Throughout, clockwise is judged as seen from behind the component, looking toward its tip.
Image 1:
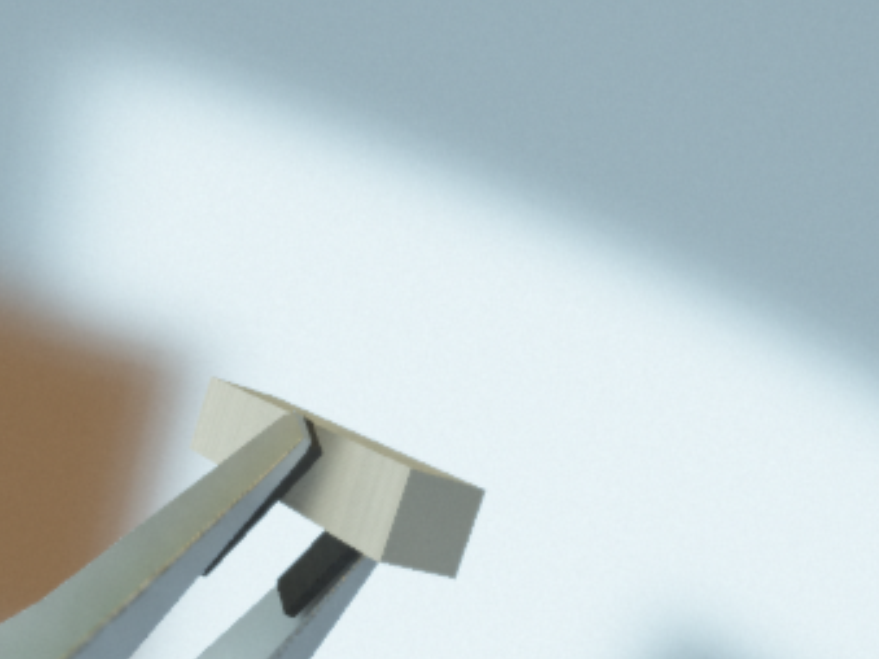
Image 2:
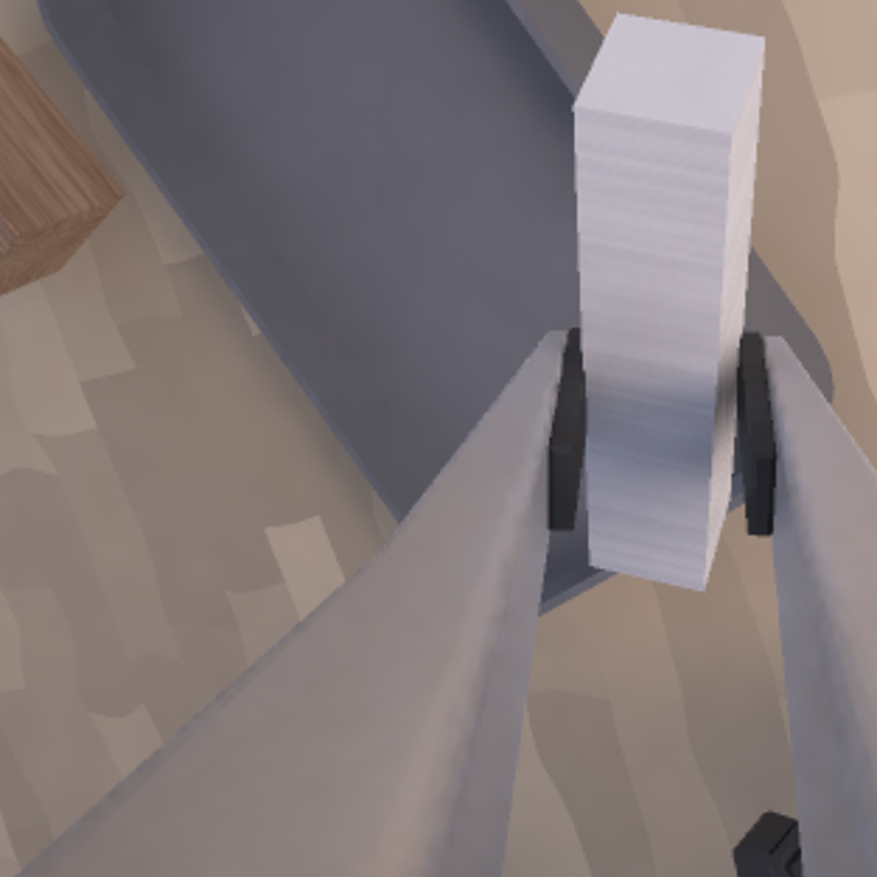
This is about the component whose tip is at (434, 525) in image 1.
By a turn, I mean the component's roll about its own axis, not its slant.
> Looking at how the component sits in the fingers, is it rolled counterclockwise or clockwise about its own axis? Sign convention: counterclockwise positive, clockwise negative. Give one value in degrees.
-13
